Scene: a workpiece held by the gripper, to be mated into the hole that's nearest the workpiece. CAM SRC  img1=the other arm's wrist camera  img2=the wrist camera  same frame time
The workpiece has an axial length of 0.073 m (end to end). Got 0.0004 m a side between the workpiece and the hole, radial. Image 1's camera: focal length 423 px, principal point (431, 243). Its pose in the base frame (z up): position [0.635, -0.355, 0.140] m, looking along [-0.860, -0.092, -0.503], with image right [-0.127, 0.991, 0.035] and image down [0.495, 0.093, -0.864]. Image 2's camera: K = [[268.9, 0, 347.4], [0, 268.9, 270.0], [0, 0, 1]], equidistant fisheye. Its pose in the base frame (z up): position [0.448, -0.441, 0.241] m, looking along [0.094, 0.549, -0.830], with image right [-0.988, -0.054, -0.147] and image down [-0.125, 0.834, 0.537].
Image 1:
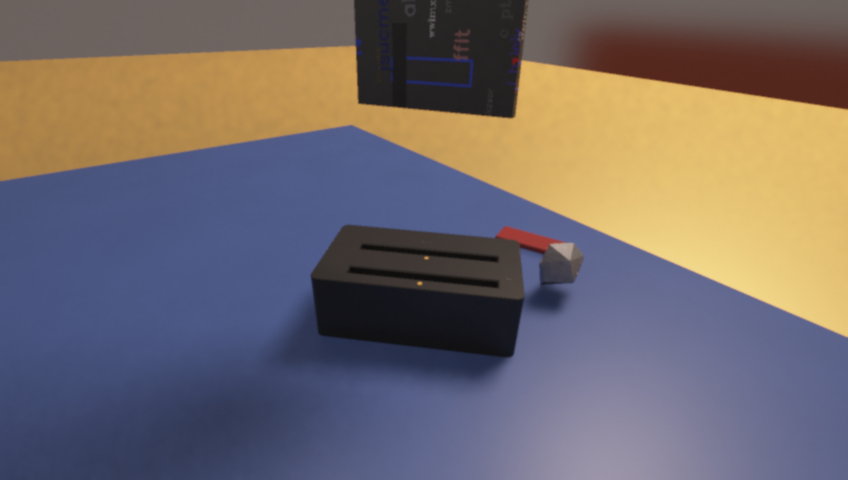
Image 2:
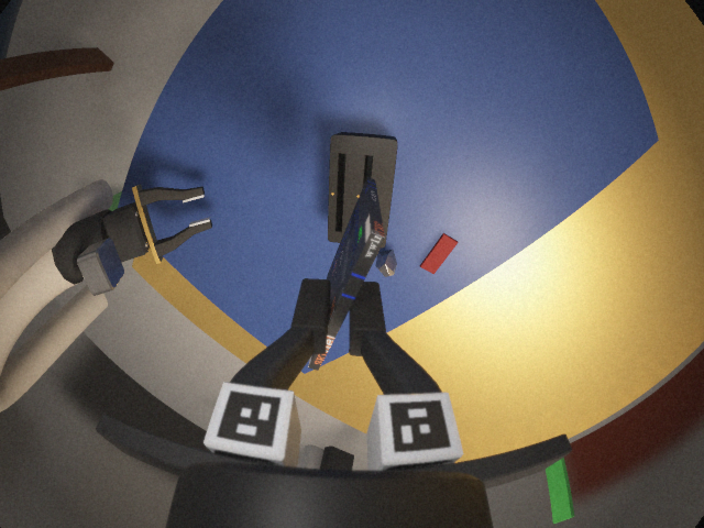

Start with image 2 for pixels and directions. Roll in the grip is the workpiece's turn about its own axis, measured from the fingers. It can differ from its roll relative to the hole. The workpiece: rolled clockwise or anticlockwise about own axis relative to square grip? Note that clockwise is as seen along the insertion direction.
clockwise

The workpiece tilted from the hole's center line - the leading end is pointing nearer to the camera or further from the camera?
further

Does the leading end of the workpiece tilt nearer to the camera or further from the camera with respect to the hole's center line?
further

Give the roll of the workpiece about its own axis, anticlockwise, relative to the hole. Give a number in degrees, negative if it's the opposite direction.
-17

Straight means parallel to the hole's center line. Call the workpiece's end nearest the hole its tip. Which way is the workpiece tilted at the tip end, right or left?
Left

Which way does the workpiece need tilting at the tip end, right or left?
Right
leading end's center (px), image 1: (431, 110)
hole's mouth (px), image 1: (428, 252)
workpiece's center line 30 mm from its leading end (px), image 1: (434, 25)
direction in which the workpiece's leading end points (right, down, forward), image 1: [-0.03, 0.91, 0.42]
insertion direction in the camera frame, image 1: [-0.03, 0.86, 0.50]
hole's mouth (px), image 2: (365, 196)
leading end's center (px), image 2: (349, 230)
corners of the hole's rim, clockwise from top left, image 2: (365, 155), (372, 156), (365, 234), (359, 233)
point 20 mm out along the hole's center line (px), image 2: (363, 204)
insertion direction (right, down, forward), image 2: [0.15, -0.54, 0.83]
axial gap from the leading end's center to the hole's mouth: 68.2 mm
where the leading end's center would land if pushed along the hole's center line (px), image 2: (361, 196)
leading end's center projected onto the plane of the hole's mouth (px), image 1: (426, 256)

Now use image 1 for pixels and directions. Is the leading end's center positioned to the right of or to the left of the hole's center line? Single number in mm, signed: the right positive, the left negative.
-0.5
